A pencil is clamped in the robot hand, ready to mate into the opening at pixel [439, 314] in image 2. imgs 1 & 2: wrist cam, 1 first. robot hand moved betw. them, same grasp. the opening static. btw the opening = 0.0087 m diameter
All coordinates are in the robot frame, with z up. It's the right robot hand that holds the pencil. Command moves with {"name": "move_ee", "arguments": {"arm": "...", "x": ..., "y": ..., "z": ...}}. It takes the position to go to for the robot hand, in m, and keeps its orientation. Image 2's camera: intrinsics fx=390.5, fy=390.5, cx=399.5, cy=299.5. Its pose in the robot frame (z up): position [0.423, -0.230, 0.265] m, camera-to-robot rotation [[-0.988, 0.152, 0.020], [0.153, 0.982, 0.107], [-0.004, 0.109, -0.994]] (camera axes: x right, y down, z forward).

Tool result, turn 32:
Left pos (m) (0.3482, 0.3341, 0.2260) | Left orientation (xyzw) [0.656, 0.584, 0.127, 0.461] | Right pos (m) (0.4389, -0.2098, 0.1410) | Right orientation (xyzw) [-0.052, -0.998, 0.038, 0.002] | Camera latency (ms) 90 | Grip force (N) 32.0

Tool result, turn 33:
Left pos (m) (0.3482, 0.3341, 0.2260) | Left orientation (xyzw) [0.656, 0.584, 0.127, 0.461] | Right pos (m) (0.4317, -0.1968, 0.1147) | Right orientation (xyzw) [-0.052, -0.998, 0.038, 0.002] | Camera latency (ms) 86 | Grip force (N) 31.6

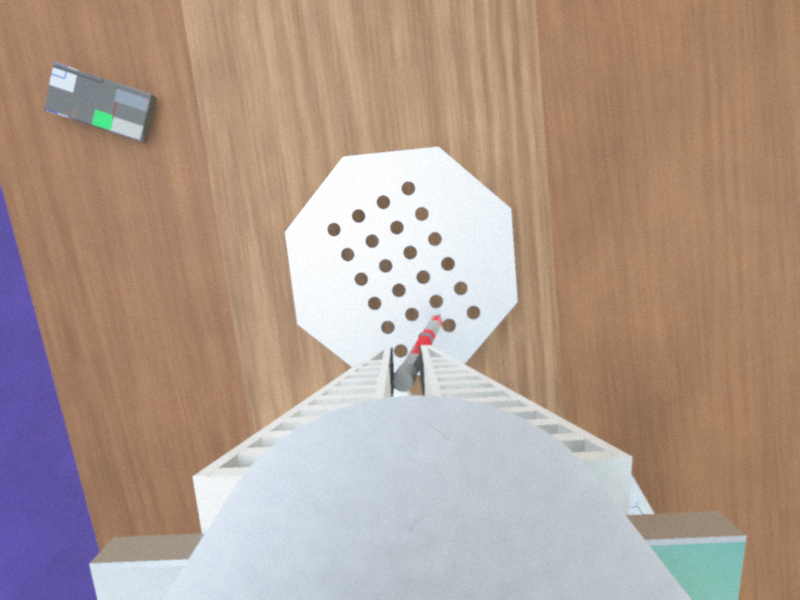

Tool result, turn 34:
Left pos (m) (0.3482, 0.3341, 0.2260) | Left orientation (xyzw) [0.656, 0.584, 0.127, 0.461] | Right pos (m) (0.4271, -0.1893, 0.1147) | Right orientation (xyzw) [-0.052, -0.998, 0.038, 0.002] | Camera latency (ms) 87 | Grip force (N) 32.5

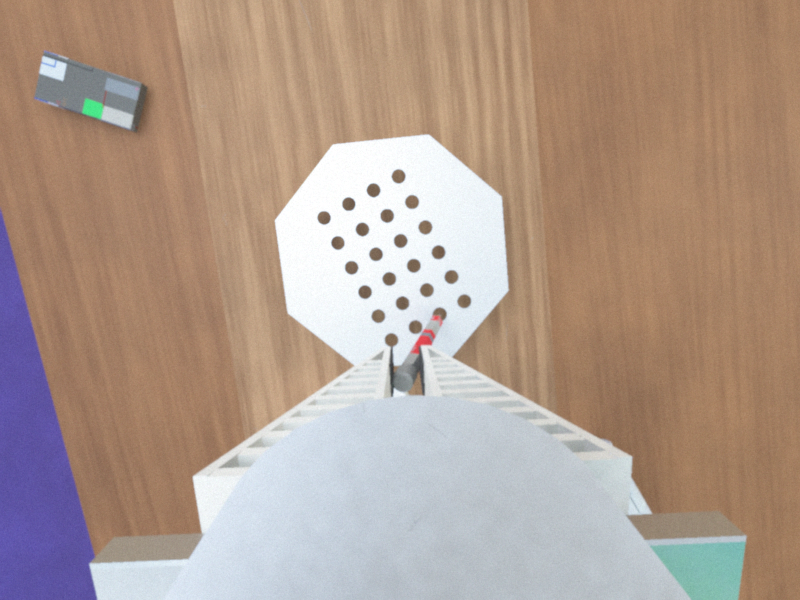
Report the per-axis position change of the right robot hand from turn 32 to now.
(-0.0118, 0.0205, -0.0263)
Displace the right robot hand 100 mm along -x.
{"name": "move_ee", "arguments": {"arm": "right", "x": 0.3271, "y": -0.1893, "z": 0.1147}}
